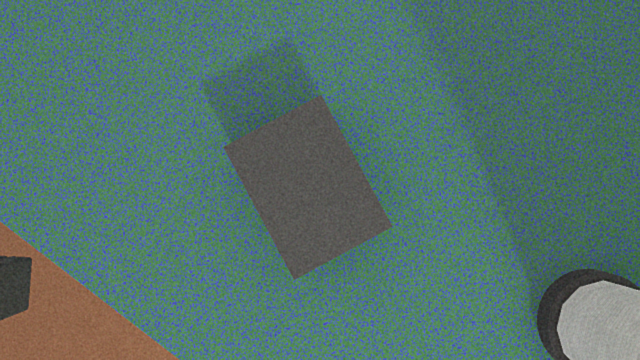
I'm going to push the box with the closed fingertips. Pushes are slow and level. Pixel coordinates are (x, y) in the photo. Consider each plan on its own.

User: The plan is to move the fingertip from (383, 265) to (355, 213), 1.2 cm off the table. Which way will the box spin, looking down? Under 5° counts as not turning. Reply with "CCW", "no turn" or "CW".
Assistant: CCW

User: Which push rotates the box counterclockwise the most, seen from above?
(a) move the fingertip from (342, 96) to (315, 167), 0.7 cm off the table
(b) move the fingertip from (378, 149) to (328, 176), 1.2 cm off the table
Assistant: (a)

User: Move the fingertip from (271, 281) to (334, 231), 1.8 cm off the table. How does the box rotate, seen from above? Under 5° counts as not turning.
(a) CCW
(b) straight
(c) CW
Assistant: a
